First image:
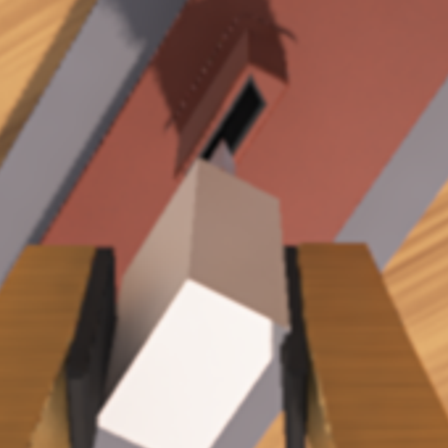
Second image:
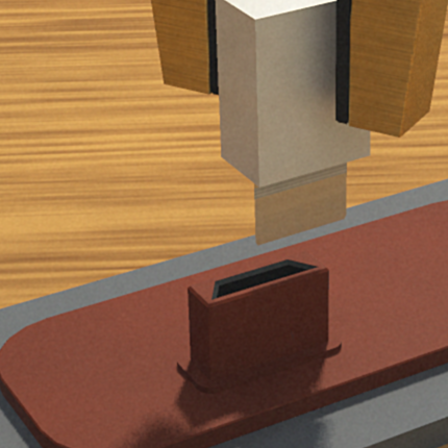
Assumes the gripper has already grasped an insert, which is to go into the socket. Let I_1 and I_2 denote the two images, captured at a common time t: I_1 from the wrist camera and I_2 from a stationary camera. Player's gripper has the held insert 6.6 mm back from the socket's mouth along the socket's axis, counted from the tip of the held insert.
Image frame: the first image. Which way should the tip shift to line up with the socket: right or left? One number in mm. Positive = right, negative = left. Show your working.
Tip at (203, 190), socket at (230, 132)
Gap along the axis ≈ 6.6 mm
Pushed straight in, it lands at (205, 167)
Its miss has a component of 23.8 px left
Scale that way ≈ 7.18 px/mm
Offset = 23.8 / 7.18 = 3.3 mm
Answer: 3.3
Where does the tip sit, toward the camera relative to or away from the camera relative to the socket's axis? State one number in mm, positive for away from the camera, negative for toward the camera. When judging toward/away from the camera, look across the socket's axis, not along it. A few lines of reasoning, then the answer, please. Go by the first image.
The first image: tip at (203, 190), socket at (230, 132)
The second image: tip at (296, 228), socket at (258, 276)
Let g be the gap along the axis, d the offset away from the first image's camera, and s the offset to the right in the first image
s ≈ -3.3 mm
In the first image it looks 7.7 mm out along the axis: 0.43 g + 0.9 d + 0.02 s = 7.7
In the second image it looks 7.1 mm out along the axis: 0.86 g + 0.43 d + 0.28 s = 7.1
Solving: g = 6.6 mm, d = 5.5 mm
Answer: 5.5
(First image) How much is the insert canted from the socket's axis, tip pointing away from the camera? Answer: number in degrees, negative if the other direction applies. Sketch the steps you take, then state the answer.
Tip at (203, 190)
30 mm back along its center line: (194, 330)
If it were straight, that would be at (193, 332)
The difference has a component of 1.9 px toward the camera
At about 8.17 px/mm, that's 1.9 / 8.17 = 0.2 mm
Its rear end leans asin(0.2 / 30) = 0° that way
Answer: 0
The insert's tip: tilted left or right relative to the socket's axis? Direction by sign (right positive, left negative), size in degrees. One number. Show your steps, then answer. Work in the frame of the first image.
Tip at (203, 190)
30 mm back along its center line: (194, 330)
If it were straight, that would be at (193, 332)
The difference has a component of 1.0 px right
At about 9.55 px/mm, that's 1.0 / 9.55 = 0.1 mm
Its rear end leans asin(0.1 / 30) = 0° that way
Answer: 0
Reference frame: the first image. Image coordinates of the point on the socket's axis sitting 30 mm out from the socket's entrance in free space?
(227, 252)
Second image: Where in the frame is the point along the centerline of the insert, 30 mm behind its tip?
(294, 42)
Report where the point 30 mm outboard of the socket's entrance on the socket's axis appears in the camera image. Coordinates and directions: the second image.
(255, 93)
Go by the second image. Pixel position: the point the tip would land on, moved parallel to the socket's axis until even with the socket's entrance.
(296, 266)
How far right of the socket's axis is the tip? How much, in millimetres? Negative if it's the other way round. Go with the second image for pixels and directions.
5.7
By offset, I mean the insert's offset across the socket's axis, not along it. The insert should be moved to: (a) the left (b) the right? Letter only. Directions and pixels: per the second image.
a
